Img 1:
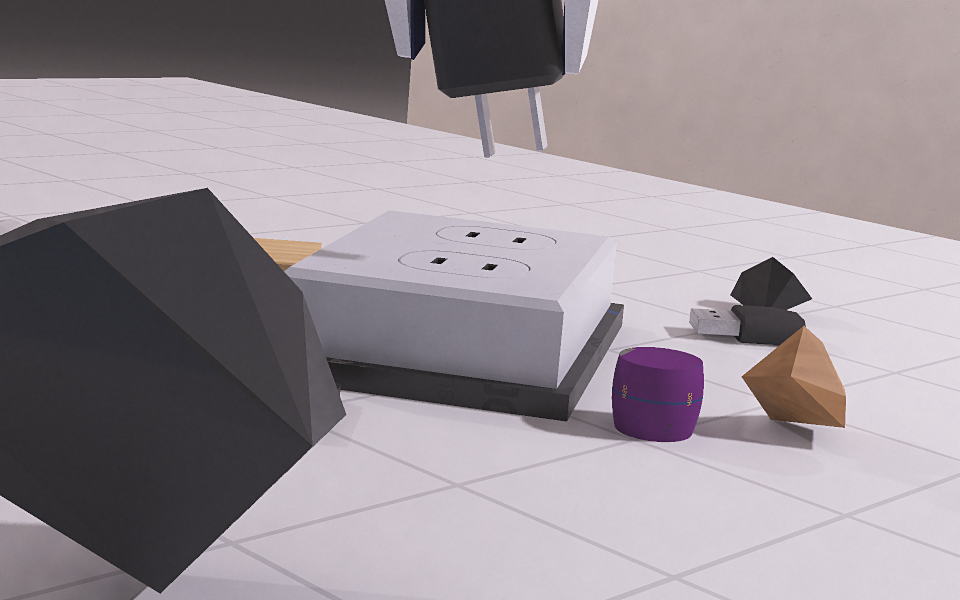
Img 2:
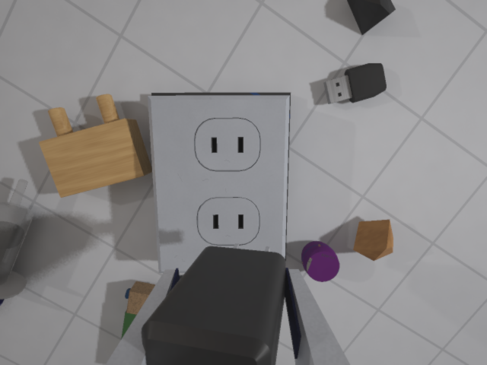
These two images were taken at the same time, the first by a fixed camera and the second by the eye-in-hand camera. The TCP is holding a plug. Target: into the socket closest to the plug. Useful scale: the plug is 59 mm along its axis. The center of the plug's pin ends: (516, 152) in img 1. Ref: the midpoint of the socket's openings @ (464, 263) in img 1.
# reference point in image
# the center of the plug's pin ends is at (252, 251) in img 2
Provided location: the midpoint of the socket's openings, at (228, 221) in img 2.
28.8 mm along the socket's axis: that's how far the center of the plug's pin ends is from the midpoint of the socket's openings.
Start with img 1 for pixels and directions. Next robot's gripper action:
Tilt the plug's tail end 13.4° right, pivoting on its tip. Move the plug 10.2 mm left and 5.3 mm away from the camera. Then slide it straight in.

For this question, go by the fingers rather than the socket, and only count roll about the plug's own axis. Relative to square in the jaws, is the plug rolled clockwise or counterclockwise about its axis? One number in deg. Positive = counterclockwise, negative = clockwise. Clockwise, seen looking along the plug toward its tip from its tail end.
0.3
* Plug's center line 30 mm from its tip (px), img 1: (497, 25)
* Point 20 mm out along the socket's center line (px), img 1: (470, 182)
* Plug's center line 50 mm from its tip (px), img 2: (213, 343)
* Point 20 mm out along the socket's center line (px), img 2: (226, 236)
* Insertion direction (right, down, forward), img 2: [0.00, -0.19, 0.98]
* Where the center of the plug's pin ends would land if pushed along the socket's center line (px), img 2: (250, 227)
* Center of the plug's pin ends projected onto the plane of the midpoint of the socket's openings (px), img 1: (505, 271)
